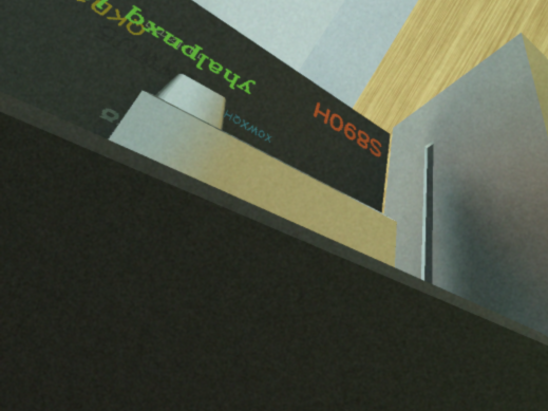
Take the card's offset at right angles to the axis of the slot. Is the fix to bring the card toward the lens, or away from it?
Toward the lens, 3.1 mm.
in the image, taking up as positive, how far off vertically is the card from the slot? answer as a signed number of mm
-3.0 mm
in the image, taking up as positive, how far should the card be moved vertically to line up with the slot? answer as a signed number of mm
+3.0 mm
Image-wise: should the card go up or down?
Up
